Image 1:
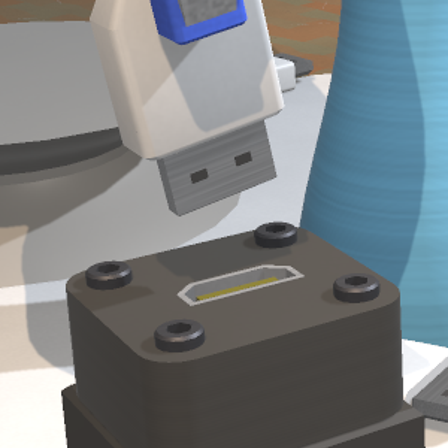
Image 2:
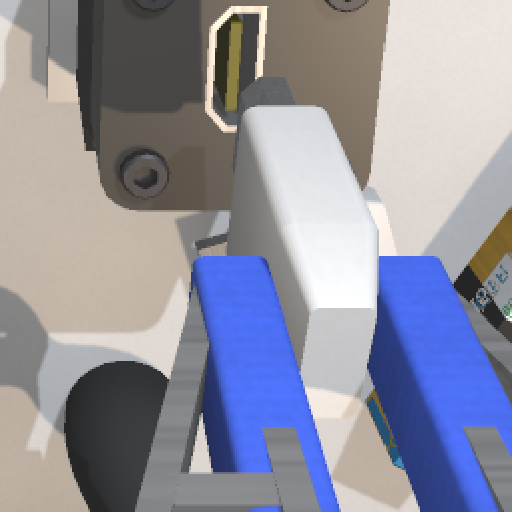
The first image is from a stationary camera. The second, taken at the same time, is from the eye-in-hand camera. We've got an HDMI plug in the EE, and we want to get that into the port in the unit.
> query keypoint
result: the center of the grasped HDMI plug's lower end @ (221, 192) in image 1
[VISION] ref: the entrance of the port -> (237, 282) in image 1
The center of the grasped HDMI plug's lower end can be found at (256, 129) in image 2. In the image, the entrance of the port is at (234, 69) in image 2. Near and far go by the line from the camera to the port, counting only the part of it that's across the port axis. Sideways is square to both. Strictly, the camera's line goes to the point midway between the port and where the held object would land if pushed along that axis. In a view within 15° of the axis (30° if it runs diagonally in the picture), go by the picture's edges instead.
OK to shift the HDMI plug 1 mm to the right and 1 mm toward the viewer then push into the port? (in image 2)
Not yet. Tilt the HDMI plug's back end 4° to the right and 9° toward the viewer, pivoting on its tip. Then make that move, and slide it straight in.
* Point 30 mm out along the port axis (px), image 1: (222, 61)
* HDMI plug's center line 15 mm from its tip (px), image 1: (194, 84)
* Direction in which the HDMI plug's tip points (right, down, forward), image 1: [0.14, 0.90, 0.40]
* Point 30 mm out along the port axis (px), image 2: (297, 199)
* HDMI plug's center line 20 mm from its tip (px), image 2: (299, 259)
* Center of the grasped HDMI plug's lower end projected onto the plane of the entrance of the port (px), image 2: (233, 80)
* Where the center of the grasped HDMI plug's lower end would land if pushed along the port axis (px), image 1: (227, 285)
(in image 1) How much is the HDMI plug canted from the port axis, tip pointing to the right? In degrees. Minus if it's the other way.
9
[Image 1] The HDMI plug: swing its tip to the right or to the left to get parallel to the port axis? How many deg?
Left, 9°
